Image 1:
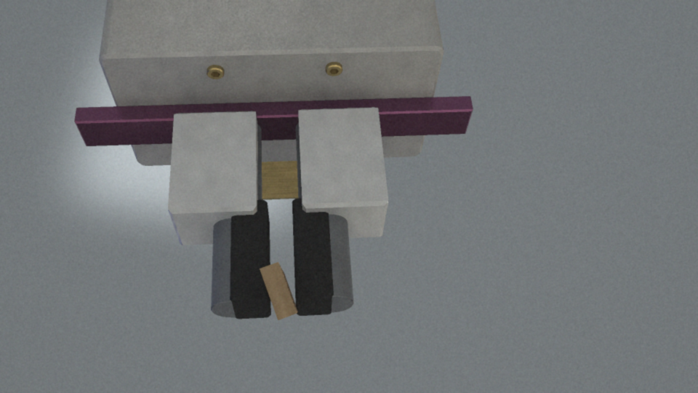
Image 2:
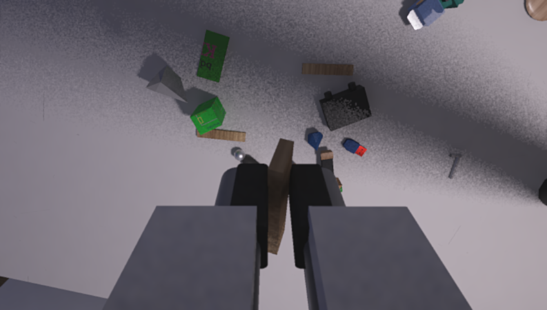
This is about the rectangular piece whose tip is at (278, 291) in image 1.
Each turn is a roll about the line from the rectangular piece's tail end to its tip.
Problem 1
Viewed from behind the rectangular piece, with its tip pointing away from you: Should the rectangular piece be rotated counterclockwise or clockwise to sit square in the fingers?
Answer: counterclockwise

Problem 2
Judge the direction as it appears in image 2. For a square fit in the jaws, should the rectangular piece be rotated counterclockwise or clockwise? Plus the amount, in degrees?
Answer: 18° counterclockwise

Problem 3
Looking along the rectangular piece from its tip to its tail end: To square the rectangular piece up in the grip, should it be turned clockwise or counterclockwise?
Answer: clockwise
